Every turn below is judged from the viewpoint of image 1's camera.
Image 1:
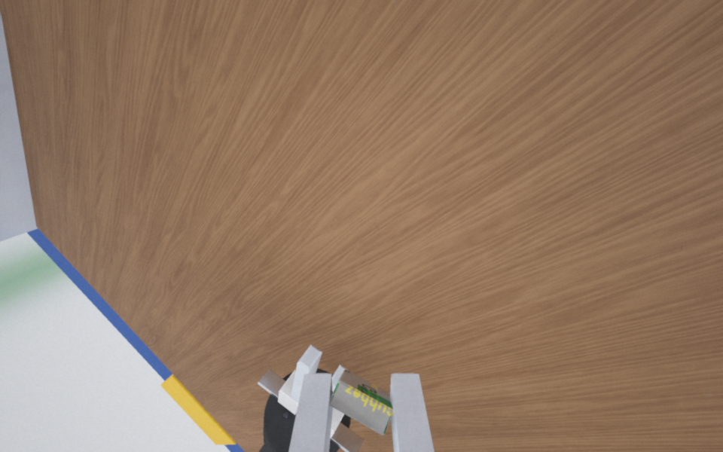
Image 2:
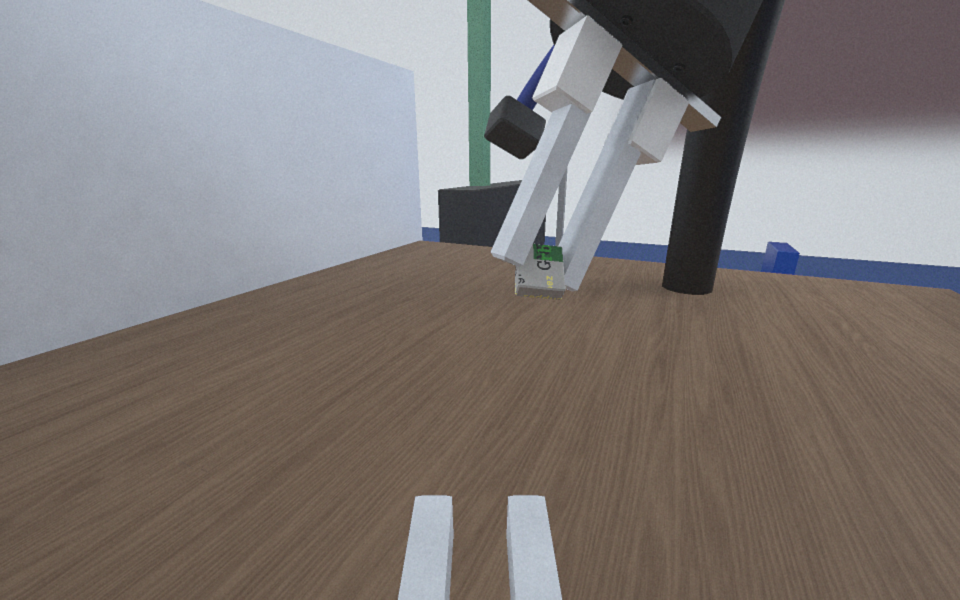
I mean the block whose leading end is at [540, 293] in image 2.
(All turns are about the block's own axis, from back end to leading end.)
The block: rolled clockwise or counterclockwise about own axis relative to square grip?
Clockwise
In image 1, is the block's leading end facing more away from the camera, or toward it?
Away
